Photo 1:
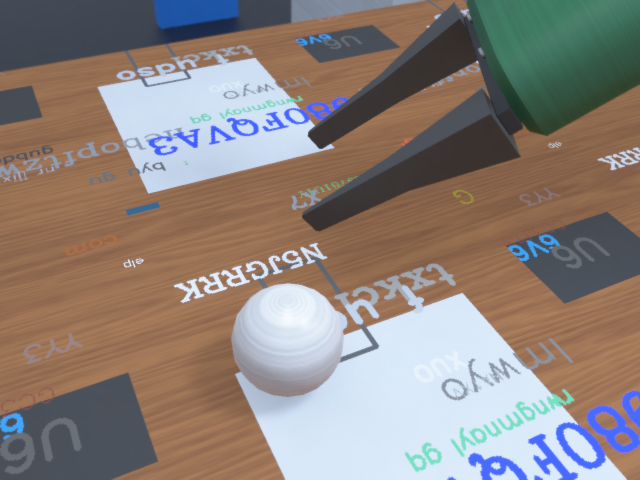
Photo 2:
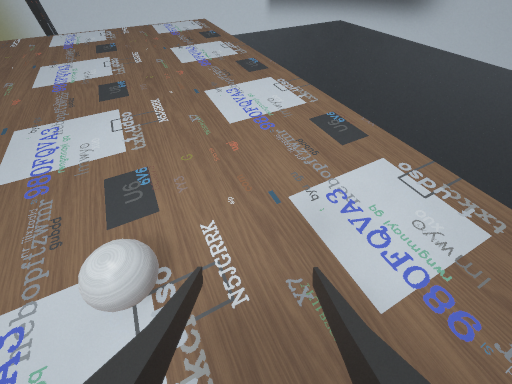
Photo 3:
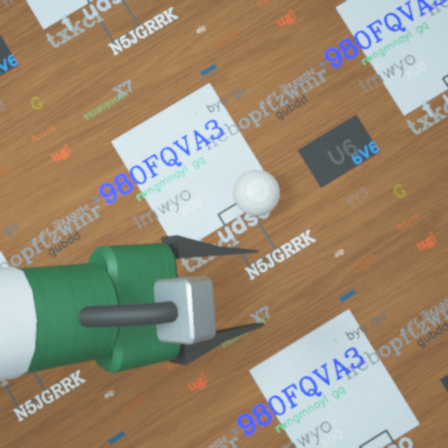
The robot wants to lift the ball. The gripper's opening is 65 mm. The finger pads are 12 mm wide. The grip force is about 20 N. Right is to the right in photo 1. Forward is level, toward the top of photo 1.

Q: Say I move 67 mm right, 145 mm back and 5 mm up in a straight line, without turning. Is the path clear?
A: Yes.
